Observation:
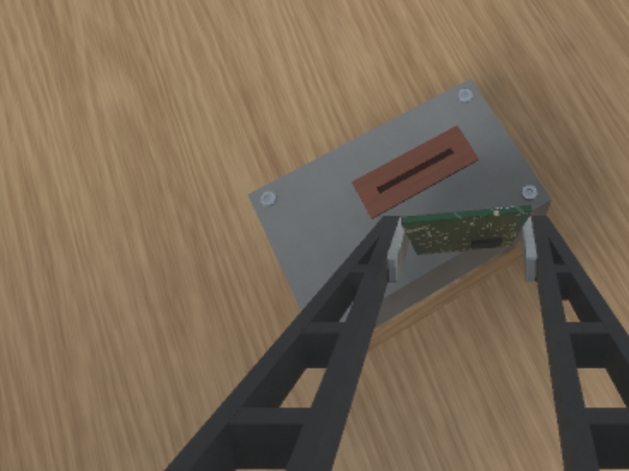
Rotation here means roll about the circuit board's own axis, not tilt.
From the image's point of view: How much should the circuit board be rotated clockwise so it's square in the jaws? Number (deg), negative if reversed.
5.8

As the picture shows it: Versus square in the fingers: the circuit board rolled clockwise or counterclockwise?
counterclockwise

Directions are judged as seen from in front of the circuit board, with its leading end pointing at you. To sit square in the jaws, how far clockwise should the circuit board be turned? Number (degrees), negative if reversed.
-5.8
